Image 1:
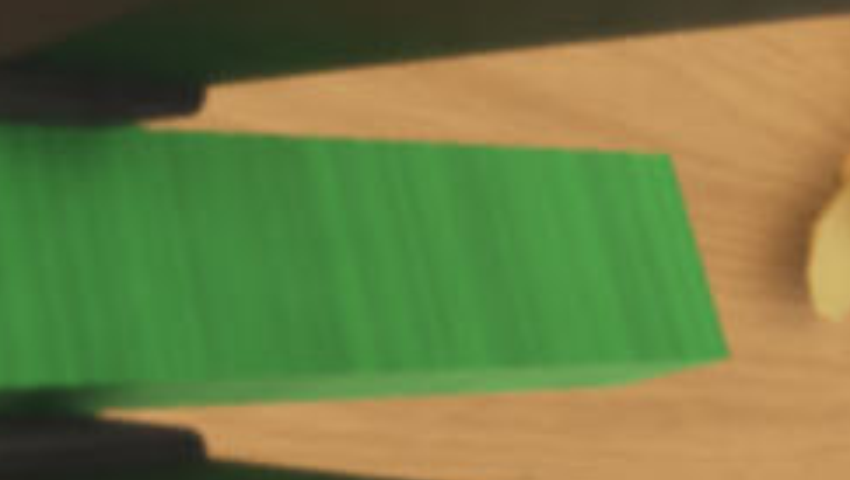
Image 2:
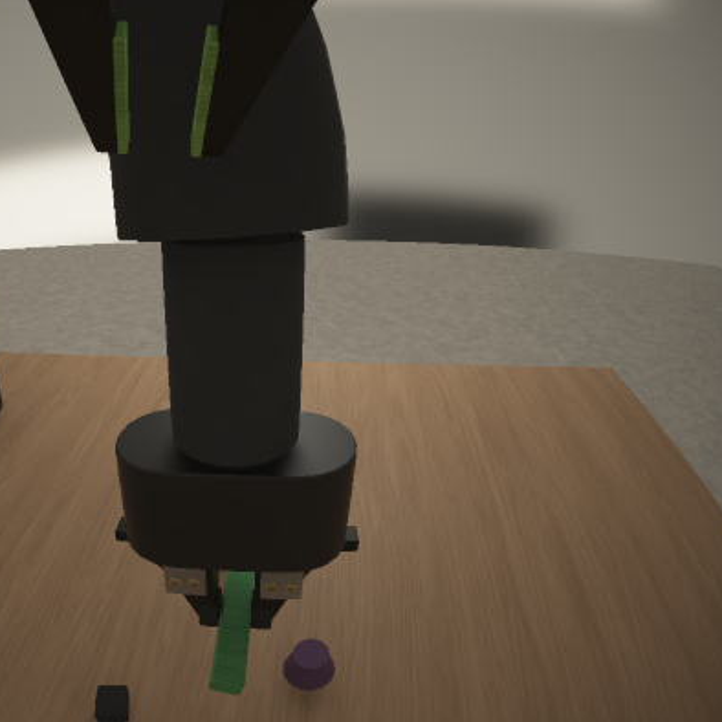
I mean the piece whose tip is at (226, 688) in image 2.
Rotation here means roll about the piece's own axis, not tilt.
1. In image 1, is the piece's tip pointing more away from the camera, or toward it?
away
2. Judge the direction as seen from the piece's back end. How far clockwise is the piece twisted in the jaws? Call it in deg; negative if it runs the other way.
-17
